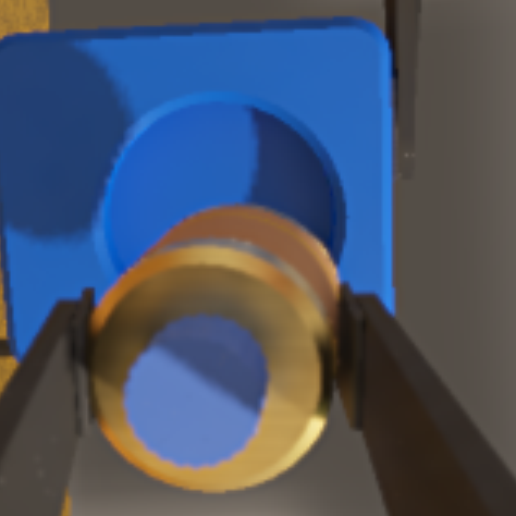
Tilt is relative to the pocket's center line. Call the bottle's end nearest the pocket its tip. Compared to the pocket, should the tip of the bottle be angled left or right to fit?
Left.
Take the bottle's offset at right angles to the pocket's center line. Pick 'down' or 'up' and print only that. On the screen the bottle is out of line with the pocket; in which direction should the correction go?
up
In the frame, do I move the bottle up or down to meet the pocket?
up
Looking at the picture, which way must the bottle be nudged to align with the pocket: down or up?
Up
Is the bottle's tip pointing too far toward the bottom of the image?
No
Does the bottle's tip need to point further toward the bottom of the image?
Yes
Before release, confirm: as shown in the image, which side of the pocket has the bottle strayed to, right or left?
Right
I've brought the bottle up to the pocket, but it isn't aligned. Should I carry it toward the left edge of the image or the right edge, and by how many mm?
The left edge, 4.6 mm
